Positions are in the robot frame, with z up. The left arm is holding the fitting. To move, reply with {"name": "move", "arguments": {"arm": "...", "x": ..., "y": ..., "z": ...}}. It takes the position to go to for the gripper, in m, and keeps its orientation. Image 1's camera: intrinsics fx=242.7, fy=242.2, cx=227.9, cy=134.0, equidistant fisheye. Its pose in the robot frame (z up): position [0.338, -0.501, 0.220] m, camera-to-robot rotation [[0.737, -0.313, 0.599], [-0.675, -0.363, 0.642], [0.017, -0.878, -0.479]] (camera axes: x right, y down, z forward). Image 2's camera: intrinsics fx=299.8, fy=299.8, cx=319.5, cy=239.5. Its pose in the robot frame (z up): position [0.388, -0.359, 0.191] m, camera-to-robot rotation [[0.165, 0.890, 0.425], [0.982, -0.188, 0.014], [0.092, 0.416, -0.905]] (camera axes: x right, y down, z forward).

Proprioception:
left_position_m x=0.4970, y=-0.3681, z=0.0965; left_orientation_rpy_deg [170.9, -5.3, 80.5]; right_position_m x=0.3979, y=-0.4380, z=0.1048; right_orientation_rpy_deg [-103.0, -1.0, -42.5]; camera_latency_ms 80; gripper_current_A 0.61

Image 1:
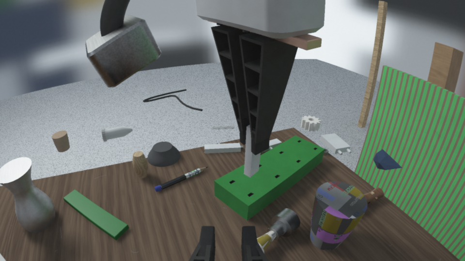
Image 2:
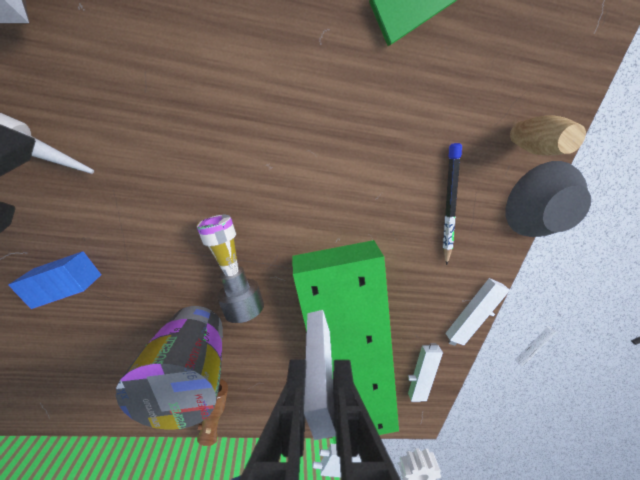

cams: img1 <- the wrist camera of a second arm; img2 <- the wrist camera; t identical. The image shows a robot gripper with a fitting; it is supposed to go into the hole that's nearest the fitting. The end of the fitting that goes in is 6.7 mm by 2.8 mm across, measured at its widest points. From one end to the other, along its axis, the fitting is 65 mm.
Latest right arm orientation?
[-103.0, -1.0, -42.5]
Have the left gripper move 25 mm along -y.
{"name": "move", "arguments": {"arm": "left", "x": 0.4970, "y": -0.3931, "z": 0.0965}}
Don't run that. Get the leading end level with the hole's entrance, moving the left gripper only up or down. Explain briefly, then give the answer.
Now at x=0.4970, y=-0.3681, z=0.0965
Move by x=0.0000, y=0.0000, z=-0.0296
x: 0.4970 + 0.0000 = 0.4970
y: -0.3681 + 0.0000 = -0.3681
z: 0.0965 - 0.0296 = 0.0669
=> {"name": "move", "arguments": {"arm": "left", "x": 0.4970, "y": -0.3681, "z": 0.0669}}
